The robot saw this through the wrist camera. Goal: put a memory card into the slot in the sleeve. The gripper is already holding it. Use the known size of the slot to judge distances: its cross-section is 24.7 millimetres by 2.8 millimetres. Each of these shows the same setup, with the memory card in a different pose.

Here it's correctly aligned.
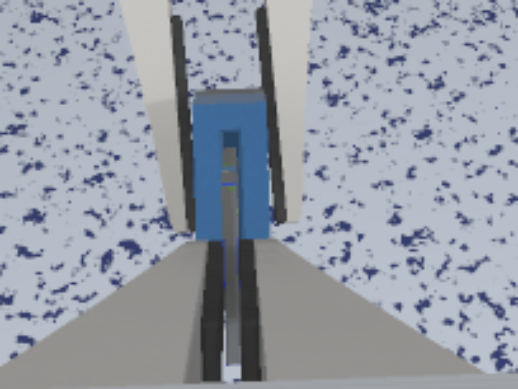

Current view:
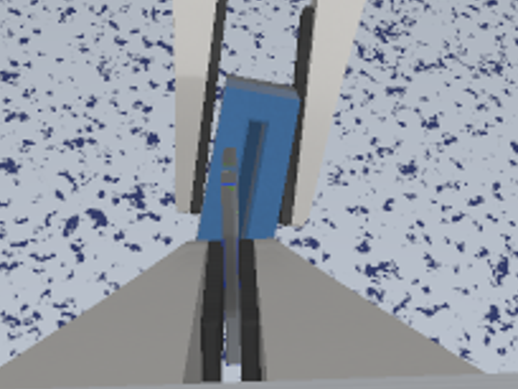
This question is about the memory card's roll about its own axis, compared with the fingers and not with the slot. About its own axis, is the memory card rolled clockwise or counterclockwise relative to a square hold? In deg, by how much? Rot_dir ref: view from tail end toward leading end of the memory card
0°
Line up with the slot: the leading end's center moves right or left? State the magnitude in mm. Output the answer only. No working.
2.0 mm right
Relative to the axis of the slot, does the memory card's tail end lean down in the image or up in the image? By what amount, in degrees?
0°
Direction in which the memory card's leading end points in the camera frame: [-0.01, 0.00, 1.00]

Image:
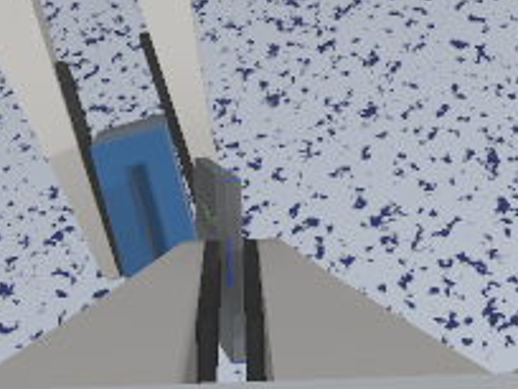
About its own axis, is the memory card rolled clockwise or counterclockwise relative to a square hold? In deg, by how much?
0°
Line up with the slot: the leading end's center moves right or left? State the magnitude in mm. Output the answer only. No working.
7.6 mm left
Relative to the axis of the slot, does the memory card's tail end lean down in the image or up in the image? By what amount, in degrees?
2° up
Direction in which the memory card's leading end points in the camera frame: [-0.18, 0.06, 0.98]

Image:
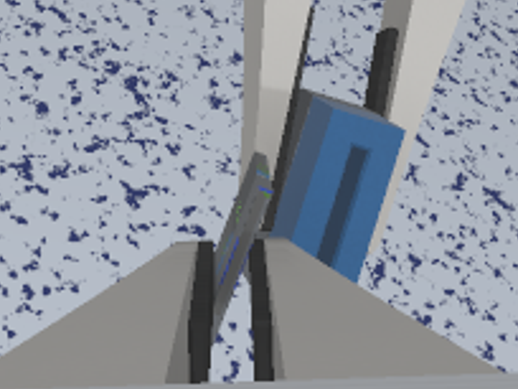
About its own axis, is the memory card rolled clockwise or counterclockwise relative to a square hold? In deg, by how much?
23° clockwise
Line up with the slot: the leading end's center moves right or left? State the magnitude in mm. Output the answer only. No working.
17.2 mm right
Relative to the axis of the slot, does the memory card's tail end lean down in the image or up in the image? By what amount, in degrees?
2° up
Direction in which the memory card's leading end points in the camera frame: [-0.01, 0.00, 1.00]

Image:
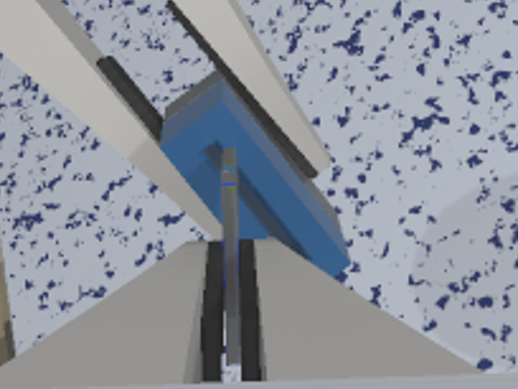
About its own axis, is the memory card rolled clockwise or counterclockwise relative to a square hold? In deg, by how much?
0°
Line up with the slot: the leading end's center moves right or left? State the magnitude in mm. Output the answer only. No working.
4.1 mm right
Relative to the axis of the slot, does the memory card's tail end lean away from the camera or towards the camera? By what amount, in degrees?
9° towards
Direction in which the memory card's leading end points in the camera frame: [-0.01, 0.00, 1.00]

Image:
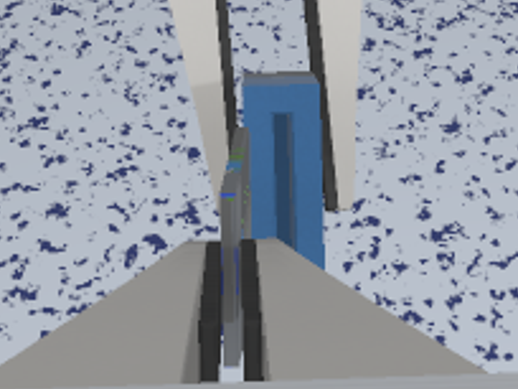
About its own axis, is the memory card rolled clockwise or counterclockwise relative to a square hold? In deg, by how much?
0°
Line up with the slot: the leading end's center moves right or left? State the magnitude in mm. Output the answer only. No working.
6.5 mm right
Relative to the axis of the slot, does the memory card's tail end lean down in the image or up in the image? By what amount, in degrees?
9° down
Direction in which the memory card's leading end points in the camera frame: [0.06, -0.15, 0.99]

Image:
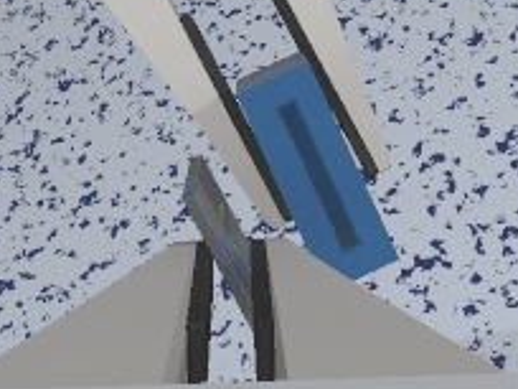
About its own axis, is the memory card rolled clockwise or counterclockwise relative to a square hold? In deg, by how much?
26° counterclockwise
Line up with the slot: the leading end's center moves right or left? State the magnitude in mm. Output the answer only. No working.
13.7 mm right
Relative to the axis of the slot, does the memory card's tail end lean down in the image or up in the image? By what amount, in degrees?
0°
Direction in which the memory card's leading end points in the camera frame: [-0.01, 0.00, 1.00]
